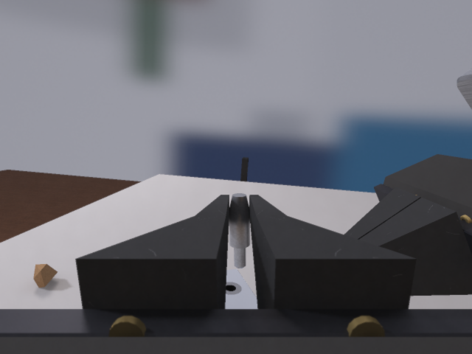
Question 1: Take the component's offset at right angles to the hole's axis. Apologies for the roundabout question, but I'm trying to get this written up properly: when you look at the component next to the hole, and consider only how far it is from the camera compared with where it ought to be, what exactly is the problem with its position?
It's too close to the camera
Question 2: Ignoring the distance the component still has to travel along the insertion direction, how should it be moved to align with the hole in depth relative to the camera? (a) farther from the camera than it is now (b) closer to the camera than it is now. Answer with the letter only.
a
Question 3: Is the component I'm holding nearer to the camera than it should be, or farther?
It's nearer than it should be.
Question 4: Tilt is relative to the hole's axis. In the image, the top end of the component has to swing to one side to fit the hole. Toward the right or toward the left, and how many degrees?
Toward the right, 5°
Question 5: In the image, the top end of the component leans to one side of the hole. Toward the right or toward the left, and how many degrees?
Toward the left, 5°
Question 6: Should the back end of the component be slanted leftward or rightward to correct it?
It should be slanted rightward.
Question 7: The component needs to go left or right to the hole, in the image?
Left
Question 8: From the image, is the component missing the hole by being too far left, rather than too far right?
No
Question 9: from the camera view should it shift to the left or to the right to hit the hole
to the left
